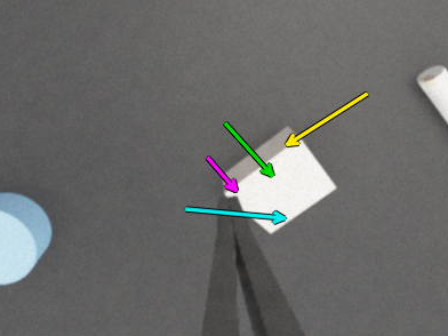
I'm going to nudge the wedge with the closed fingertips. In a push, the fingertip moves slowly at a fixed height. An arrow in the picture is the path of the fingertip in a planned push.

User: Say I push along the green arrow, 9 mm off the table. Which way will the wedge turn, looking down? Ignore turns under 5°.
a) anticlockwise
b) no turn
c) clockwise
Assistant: b
